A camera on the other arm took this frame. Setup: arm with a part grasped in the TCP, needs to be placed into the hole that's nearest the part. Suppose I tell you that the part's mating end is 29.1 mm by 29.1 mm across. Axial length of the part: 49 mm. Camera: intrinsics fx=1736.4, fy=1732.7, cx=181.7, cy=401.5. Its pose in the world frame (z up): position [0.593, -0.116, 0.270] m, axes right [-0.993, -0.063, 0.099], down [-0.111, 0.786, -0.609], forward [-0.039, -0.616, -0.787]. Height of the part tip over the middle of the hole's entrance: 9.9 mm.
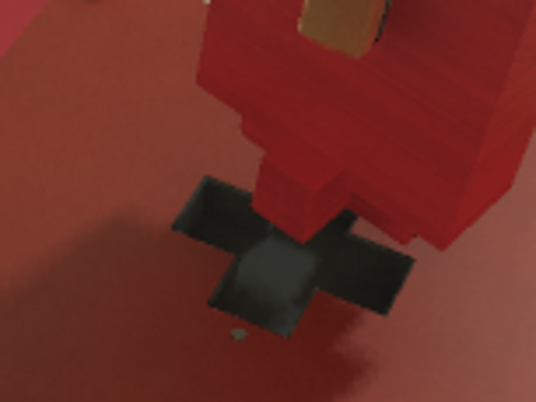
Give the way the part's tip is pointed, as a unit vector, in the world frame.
[0.03, -0.02, -1.00]

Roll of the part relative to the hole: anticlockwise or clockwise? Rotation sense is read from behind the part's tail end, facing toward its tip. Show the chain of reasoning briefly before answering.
Across its tip, its midline runs from (262, 121) to (421, 230)
Matched to the hole, that would run from (248, 136) to (433, 214)
So it's rolled about 15° clockwise
So: clockwise

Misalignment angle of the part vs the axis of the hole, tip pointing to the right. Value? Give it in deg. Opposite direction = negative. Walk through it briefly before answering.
Tip at (340, 175)
20 mm back along its center line: (370, 66)
If it were straight, that would be at (366, 63)
The difference has a component of 4.4 px to the right
At about 7.87 px/mm, that's 4.4 / 7.87 = 0.6 mm
Its tail end leans asin(0.6 / 20) = 2° that way, so its tip points to the left
So: -2

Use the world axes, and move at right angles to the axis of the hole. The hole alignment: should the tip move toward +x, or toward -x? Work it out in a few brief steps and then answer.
Move to the right ≈ -4.2 mm, along [-0.99, 0.15, 0.00]
Move away from the viewer ≈ -5.1 mm, along [-0.15, -0.99, 0.00]
x: -4.2 × -0.99 + -5.1 × -0.15 = 4.9 mm
So: +x

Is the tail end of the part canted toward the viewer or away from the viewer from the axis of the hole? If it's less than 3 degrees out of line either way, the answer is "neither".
neither

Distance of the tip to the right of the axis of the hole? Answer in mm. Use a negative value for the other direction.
+4.2

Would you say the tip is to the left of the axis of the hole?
no

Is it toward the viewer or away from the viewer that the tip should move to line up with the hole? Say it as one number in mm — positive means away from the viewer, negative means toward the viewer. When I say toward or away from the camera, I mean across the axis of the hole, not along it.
-5.1

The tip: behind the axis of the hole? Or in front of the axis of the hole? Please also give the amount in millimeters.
behind, 5.1 mm

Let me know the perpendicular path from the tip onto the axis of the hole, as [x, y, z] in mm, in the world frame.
[4.9, 4.4, 0.0]

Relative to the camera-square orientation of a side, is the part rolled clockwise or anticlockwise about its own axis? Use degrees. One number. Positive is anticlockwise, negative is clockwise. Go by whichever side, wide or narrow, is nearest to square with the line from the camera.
-26
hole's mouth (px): (293, 243)
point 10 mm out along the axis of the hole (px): (304, 193)
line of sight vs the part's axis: 45 degrees
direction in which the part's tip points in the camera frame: [-0.12, 0.59, 0.80]
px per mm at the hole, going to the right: 7.2
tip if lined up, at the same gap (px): (304, 194)
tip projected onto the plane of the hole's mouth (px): (328, 224)
